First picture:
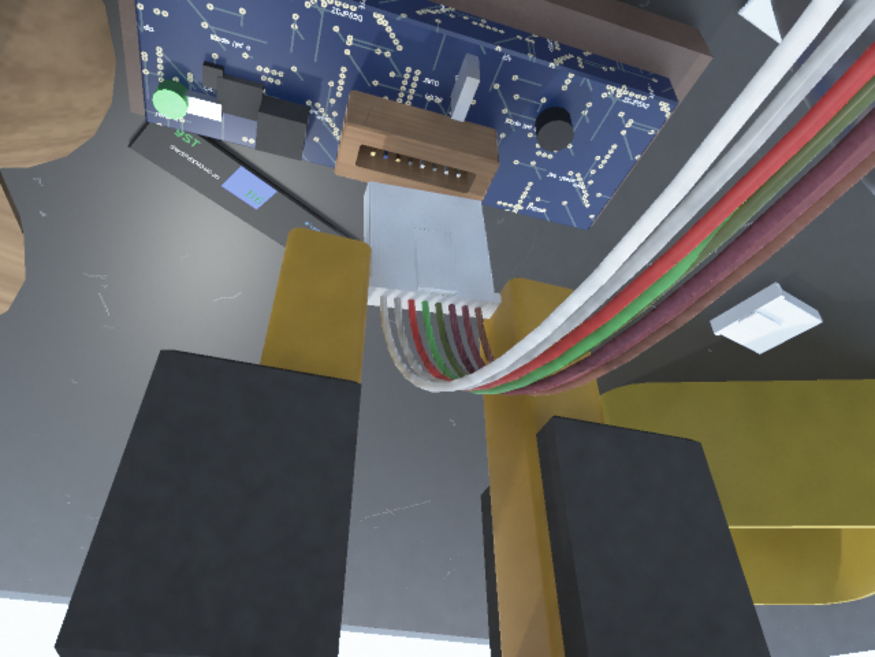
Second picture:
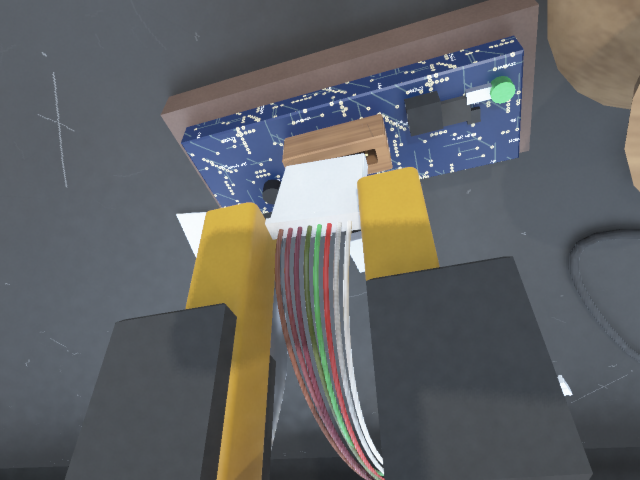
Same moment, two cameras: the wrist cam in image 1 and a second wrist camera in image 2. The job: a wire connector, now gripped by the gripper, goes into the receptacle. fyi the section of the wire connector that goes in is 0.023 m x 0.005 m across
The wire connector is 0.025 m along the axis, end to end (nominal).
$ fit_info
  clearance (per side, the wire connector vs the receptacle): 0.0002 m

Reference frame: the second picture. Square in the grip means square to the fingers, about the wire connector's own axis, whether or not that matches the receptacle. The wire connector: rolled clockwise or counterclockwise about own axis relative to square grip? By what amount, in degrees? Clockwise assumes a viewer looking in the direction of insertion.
0°
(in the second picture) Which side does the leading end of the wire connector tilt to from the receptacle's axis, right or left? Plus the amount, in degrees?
right, 7°
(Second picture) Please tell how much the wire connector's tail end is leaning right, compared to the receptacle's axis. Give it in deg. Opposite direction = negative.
-7
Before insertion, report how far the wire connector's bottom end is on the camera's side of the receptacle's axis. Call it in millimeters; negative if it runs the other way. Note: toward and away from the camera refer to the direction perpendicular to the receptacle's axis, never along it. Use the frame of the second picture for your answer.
3
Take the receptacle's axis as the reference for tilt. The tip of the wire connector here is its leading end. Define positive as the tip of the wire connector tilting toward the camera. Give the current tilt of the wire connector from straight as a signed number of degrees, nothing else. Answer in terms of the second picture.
-2
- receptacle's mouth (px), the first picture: (416, 169)
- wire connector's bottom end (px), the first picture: (423, 199)
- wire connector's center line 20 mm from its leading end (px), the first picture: (429, 281)
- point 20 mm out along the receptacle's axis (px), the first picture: (413, 243)
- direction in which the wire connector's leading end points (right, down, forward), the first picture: [-0.07, -0.86, 0.51]
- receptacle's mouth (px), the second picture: (337, 165)
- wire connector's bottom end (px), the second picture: (326, 166)
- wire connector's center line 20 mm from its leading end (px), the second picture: (317, 213)
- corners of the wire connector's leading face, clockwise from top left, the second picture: (285, 165), (364, 152), (368, 167), (291, 179)
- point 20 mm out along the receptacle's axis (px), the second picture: (339, 212)
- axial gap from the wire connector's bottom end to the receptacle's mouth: 4 mm
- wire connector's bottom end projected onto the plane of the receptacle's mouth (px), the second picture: (326, 158)
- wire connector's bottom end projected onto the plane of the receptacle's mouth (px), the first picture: (423, 185)
